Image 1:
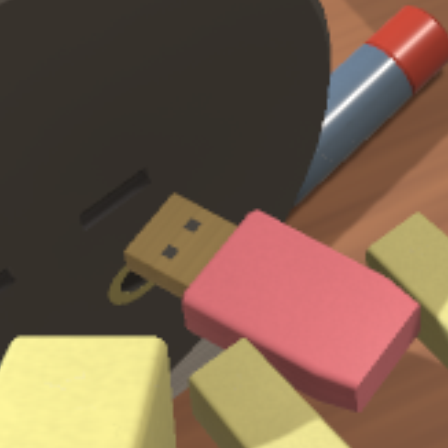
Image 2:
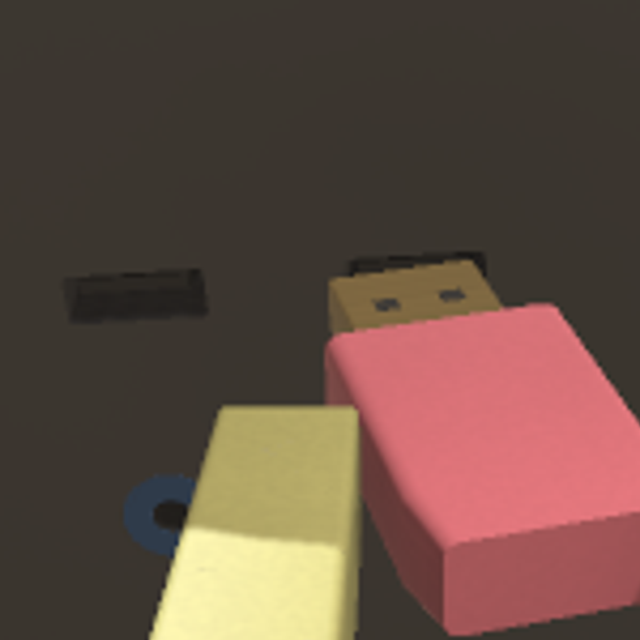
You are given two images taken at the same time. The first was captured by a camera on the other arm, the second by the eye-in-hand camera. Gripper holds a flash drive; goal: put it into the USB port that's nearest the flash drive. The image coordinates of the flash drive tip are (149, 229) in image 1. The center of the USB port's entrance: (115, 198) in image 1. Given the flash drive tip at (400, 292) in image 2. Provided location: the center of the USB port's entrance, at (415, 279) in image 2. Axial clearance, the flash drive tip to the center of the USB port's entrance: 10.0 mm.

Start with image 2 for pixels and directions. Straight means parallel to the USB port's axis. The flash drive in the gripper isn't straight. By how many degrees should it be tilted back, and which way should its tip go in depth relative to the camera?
3°, tip toward the camera
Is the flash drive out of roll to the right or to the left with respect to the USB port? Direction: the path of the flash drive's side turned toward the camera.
right
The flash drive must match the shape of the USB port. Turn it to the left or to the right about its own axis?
left
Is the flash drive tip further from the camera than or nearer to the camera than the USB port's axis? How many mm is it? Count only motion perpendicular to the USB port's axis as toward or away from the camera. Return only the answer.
4.4 mm nearer
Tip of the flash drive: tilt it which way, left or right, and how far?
16° to the right
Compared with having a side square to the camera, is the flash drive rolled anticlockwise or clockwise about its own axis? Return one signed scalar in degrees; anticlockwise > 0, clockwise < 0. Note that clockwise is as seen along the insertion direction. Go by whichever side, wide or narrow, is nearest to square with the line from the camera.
-25
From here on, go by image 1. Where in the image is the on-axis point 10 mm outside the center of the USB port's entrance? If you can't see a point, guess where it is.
(157, 243)
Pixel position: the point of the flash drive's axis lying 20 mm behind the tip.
(267, 293)
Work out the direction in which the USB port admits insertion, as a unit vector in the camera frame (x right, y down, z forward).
[-0.67, -0.63, 0.39]
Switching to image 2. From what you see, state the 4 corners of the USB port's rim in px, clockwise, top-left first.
(341, 260), (484, 250), (488, 298), (347, 307)
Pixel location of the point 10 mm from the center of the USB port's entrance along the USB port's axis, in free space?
(413, 340)
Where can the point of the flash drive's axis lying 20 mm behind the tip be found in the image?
(472, 416)
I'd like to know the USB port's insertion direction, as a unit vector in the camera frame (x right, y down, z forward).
[0.01, -0.48, 0.87]
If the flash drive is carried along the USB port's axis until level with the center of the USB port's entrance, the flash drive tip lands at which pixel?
(403, 233)
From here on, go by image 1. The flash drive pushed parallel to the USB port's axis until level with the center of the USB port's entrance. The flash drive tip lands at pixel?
(107, 185)
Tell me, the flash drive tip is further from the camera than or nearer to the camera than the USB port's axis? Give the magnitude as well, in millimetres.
4.6 mm nearer
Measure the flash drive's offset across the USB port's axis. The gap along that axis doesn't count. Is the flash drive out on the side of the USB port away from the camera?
No
